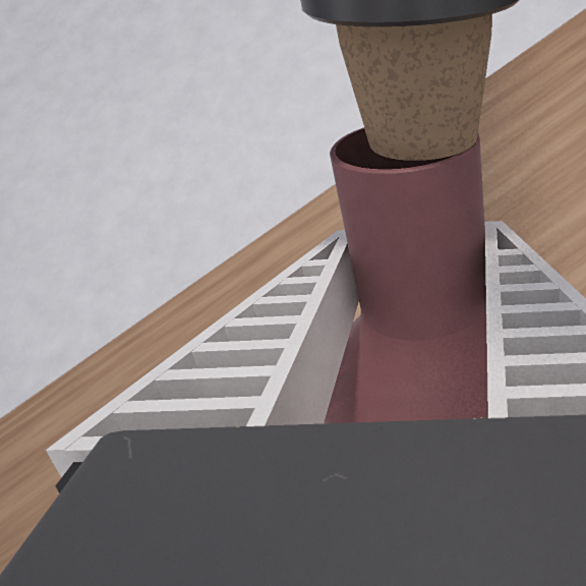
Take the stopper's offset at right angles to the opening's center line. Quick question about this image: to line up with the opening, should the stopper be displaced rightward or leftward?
It should be displaced leftward.
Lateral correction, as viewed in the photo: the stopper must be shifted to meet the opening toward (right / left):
Left
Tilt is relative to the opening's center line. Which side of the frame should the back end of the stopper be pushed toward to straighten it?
Left
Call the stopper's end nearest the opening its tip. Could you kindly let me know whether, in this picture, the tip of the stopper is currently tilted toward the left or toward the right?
The tip is tilted toward the left.
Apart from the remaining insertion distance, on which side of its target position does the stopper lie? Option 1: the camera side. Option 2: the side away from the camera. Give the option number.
1
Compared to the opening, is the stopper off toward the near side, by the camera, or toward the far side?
Toward the near side, 1.5 mm.
